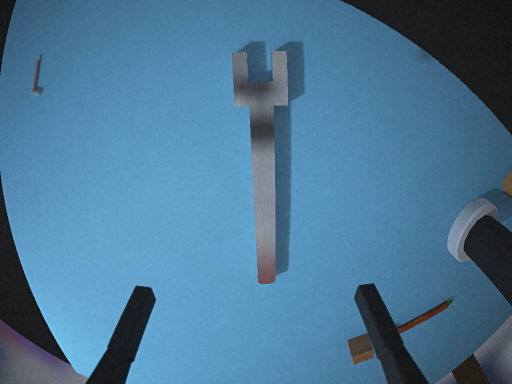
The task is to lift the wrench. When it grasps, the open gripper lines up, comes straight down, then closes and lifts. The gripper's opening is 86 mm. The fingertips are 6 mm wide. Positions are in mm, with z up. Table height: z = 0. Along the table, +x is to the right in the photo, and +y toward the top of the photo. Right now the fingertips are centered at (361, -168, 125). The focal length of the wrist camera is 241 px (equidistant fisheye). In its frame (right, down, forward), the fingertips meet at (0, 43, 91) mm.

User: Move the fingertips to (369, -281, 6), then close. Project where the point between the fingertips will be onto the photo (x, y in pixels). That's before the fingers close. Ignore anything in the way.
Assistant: (262, 283)

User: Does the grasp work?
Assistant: No.
